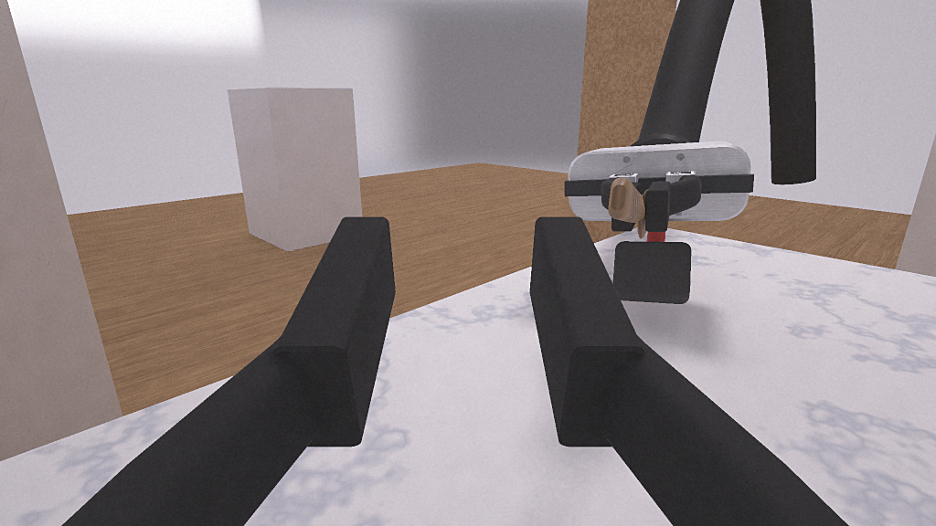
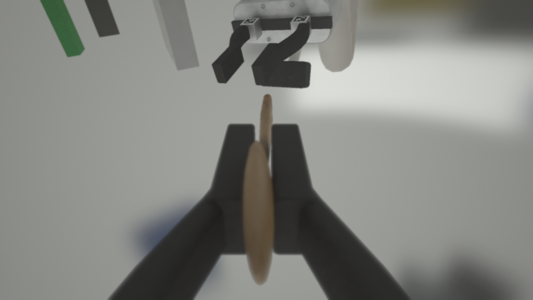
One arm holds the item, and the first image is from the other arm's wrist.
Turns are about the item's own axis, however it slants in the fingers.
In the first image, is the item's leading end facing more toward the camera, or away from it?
Toward
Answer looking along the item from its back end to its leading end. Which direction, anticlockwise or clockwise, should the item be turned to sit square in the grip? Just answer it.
Clockwise
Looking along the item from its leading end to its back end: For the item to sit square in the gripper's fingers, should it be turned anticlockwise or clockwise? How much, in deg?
Anticlockwise, 6°
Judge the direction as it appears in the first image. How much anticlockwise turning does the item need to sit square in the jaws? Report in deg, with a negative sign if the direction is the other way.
6
